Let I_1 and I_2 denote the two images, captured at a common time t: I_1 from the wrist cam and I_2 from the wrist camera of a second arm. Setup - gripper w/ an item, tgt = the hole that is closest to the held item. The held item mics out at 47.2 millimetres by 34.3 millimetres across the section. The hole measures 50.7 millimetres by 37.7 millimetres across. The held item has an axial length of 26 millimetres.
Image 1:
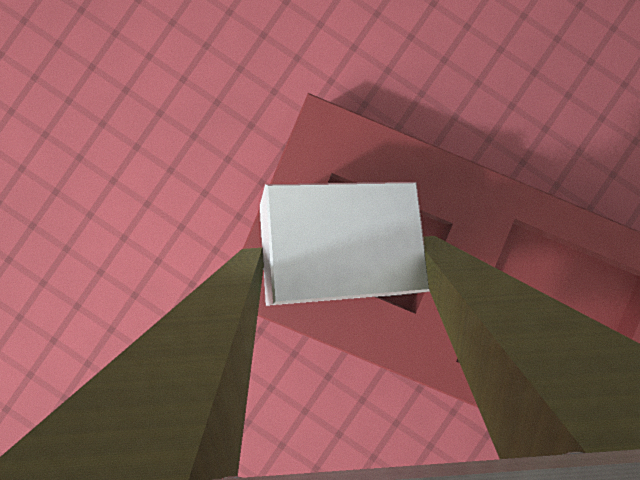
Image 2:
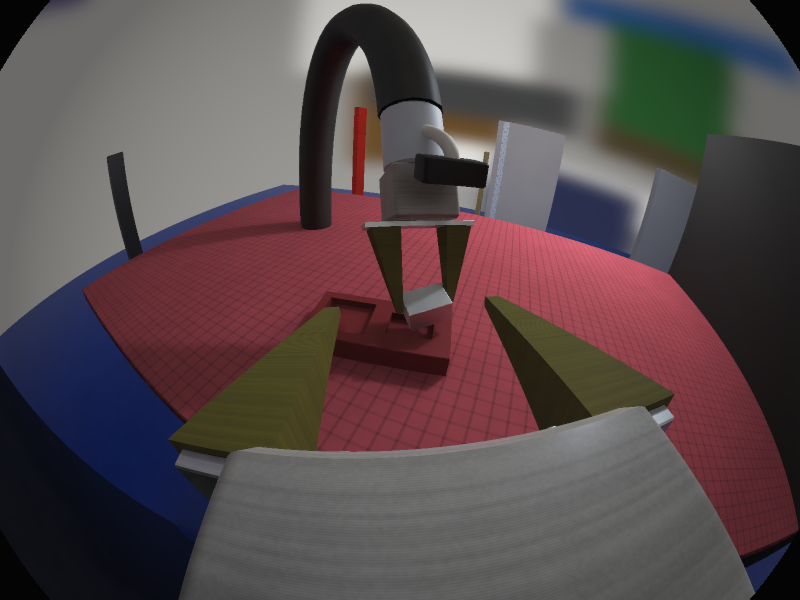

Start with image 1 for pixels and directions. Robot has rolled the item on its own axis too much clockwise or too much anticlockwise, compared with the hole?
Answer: anticlockwise
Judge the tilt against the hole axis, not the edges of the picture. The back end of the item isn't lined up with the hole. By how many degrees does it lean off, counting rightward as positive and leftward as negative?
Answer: +12°
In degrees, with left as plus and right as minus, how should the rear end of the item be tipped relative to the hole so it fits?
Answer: +12°
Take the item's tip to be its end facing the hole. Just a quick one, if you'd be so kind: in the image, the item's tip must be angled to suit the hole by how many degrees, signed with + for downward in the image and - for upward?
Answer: -9°
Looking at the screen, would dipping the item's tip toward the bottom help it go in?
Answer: No
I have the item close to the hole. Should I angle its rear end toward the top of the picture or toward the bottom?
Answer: Bottom
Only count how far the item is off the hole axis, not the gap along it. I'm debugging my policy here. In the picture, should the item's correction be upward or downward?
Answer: Upward
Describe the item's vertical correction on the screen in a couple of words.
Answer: Move it up
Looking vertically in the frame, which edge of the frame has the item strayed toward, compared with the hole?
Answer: The bottom edge
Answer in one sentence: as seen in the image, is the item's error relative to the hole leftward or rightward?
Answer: Its error is leftward.
